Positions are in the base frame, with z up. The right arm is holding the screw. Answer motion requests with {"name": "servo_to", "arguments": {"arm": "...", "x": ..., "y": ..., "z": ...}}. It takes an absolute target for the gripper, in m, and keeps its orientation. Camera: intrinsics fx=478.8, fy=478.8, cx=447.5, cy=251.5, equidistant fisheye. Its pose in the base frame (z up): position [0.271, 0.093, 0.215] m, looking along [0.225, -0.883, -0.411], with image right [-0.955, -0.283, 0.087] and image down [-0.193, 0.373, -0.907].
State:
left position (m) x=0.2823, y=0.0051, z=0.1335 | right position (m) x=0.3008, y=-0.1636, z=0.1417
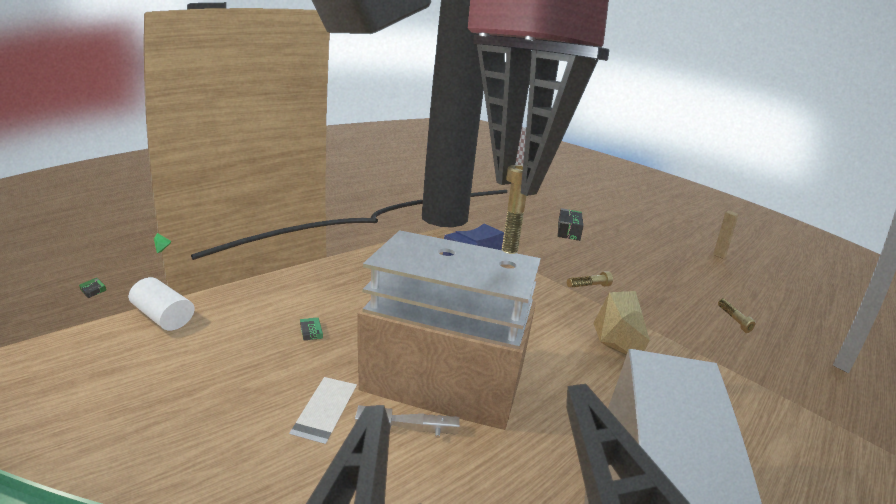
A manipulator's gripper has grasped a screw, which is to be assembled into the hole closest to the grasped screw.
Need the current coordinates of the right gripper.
x=0.3008, y=-0.1636, z=0.1417
